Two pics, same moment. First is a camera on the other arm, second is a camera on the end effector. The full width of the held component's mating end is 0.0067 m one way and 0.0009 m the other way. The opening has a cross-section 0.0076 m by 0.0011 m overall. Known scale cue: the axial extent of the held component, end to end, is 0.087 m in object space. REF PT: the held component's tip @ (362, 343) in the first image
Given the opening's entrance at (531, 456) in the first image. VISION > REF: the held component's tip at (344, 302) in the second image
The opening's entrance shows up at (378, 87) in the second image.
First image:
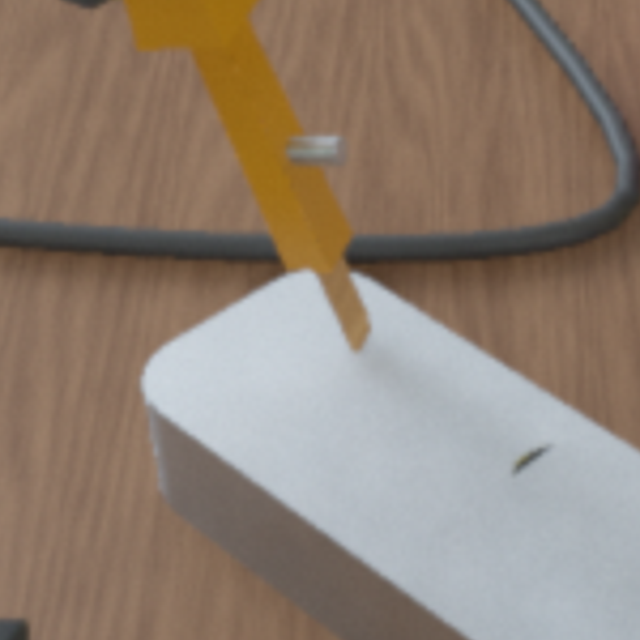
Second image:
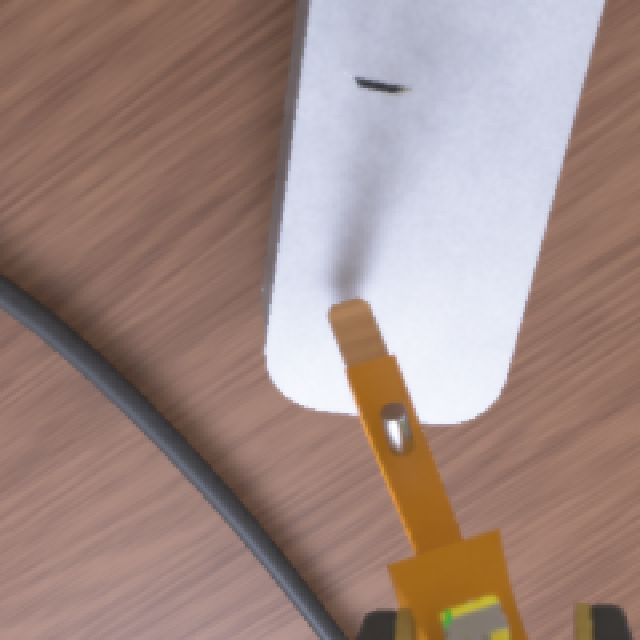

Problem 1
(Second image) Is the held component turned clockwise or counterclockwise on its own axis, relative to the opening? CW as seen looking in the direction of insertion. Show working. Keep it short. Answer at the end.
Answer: Across its tip, its midline runs from (331, 306) to (357, 298)
Matched to the opening, that would run from (331, 302) to (357, 302)
So it's rolled about 23° counterclockwise
Answer: counterclockwise
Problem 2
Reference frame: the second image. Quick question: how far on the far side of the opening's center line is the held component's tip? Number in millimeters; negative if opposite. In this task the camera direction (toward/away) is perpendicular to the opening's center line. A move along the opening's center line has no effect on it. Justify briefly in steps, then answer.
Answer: The second image: tip at (344, 302), opening at (378, 87)
The first image: tip at (362, 343), opening at (531, 456)
Let g be the gap along the axis, d the offset away from the second image's camera, and s the offset to the right in the second image
s ≈ -11.1 mm
In the second image it looks 27.1 mm out along the axis: 0.32 g + 0.94 d + 0.08 s = 27.1
In the first image it looks 15.0 mm out along the axis: 0.72 g + 0.25 d - 0.65 s = 15.0
Solving: g = 0.5 mm, d = 29.6 mm
Answer: 29.6
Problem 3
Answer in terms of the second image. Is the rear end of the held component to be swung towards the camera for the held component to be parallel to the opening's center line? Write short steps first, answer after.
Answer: If it were straight, the held component would be seen about 27° from end-on
It's seen about 42° from end-on
Its rear end leans 42 - 27 = 15° away from the camera, so its tip points towards the camera
Answer: yes
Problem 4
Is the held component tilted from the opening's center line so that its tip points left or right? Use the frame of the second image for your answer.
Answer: left
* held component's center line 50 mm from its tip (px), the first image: (221, 39)
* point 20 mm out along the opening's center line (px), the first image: (533, 339)
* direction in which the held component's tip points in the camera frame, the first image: [0.23, 0.66, 0.71]
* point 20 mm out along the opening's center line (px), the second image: (394, 142)
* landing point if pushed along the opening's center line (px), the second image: (344, 300)
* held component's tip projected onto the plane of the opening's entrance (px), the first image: (362, 346)
